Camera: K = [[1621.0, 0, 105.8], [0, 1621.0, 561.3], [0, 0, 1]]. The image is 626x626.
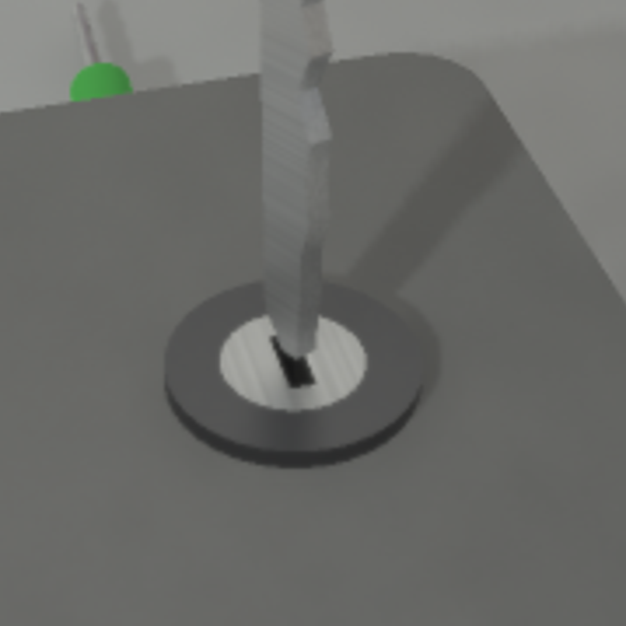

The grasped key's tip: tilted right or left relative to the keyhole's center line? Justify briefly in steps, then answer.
Tip at [298, 349]
20 mm back along its center line: [298, 132]
If it were straight, that would be at [308, 153]
The difference has a component of 11.7 px left
At about 12.93 px/mm, that's 11.7 / 12.93 = 0.9 mm
Its back end leans asin(0.9 / 20) = 3° that way, so its tip points right
Final answer: right
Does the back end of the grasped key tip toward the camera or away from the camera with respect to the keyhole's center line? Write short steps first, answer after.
If it were straight, the grasped key would be seen about 49° from end-on
It's seen about 58° from end-on
Its back end leans 58 - 49 = 9° away from the camera, so its tip points toward the camera
Final answer: away
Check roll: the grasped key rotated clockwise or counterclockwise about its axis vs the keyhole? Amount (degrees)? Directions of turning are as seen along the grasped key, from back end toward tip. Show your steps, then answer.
Across its tip, its midline runs from [288, 353] to [308, 345]
Matched to the keyhole, that would run from [286, 351] to [310, 347]
So it's rolled about 21° counterclockwise
Final answer: 21° counterclockwise
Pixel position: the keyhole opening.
[292, 360]
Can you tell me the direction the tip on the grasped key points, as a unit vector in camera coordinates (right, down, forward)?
[0.08, 0.77, 0.63]
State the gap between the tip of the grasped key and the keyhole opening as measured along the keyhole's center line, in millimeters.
2.2
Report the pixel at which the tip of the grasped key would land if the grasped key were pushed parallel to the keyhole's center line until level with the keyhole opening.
[297, 368]
